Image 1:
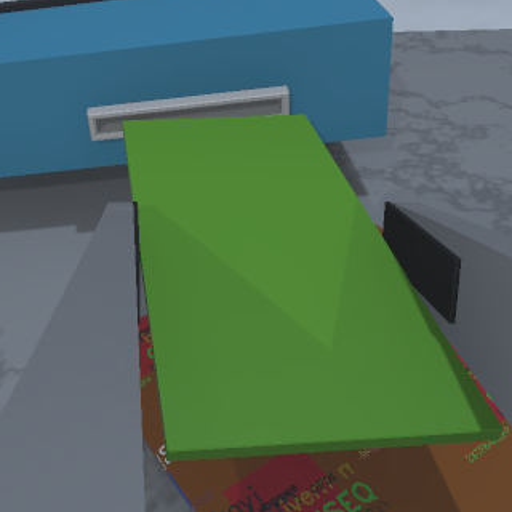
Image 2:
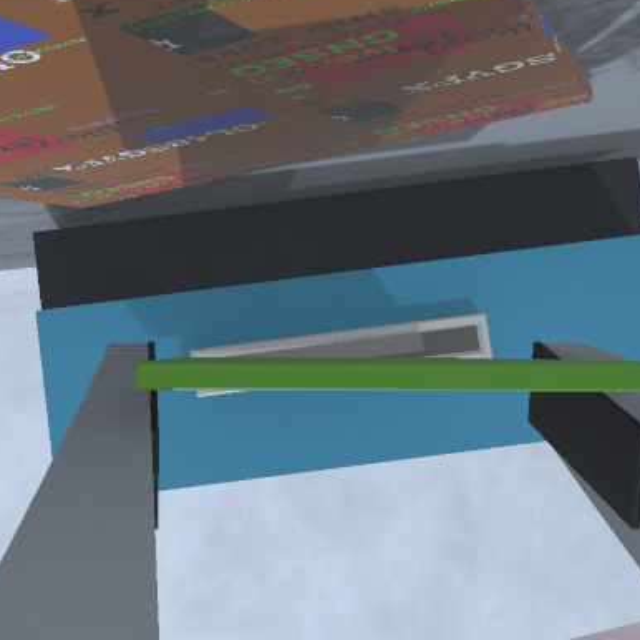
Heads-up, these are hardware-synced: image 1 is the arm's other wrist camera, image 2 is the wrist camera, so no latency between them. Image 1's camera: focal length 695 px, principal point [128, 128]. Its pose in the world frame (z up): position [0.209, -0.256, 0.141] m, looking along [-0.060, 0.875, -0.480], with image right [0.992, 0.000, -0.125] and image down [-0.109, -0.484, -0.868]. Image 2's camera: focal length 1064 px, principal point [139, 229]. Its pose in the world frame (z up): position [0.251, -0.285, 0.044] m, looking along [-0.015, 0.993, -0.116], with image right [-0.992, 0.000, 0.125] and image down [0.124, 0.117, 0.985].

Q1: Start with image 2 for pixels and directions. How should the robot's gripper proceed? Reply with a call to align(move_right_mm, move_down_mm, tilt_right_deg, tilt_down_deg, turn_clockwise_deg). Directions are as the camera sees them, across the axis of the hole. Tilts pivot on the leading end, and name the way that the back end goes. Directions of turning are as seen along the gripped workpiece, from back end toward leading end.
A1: align(6.4, -1.8, 4, 0, -7)
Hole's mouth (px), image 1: [188, 117]
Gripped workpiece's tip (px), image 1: [214, 121]
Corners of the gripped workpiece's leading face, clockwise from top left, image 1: [122, 120], [304, 114], [303, 122], [122, 128]
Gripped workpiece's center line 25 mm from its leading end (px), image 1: [233, 171]
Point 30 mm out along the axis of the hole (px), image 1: [198, 177]
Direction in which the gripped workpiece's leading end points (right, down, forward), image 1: [-0.07, -0.48, 0.87]
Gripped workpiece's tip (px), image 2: [312, 364]
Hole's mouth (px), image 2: [342, 354]
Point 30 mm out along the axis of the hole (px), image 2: [378, 354]
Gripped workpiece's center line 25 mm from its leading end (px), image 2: [327, 366]
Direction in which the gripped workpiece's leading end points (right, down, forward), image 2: [0.07, 0.12, 0.99]
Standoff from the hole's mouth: 5.3 mm
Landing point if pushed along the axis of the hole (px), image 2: [308, 364]
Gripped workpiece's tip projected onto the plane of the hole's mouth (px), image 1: [212, 112]
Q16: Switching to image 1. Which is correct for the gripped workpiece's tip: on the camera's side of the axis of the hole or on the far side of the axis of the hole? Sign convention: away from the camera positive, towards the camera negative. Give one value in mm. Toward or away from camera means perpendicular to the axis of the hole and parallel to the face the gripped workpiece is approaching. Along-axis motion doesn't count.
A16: -0.3
